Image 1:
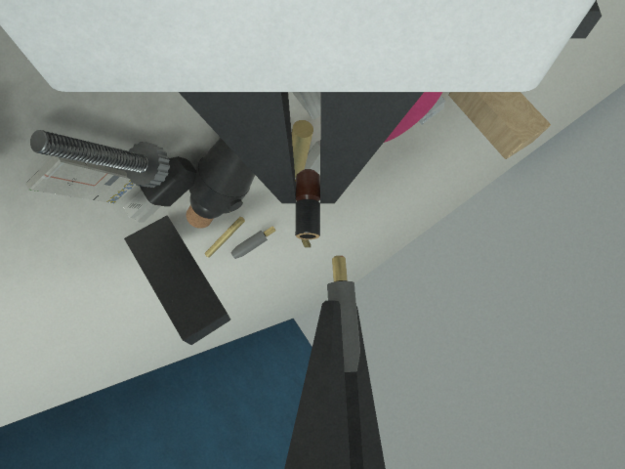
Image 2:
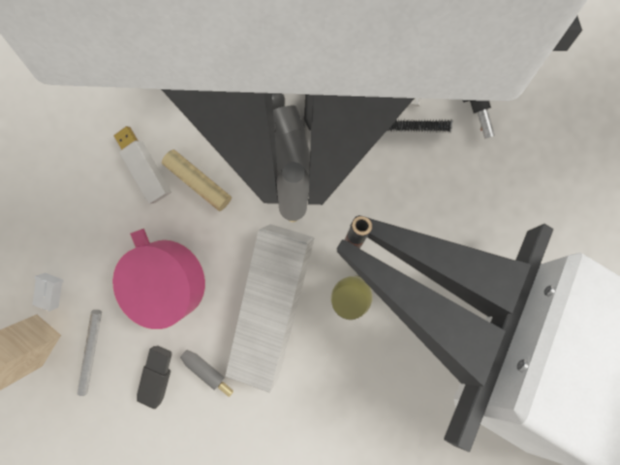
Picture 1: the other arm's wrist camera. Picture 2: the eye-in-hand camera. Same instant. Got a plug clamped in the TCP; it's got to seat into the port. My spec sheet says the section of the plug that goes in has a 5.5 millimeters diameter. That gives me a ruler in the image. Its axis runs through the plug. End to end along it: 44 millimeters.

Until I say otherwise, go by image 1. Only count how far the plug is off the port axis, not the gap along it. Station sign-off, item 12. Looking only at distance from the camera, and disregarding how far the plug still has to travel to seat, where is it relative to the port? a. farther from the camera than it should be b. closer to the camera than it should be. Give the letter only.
a
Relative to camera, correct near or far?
Near
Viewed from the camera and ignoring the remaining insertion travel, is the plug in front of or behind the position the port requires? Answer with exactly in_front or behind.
behind
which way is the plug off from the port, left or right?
right
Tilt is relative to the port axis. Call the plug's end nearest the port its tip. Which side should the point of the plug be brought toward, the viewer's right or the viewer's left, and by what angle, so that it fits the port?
The viewer's right, 4°
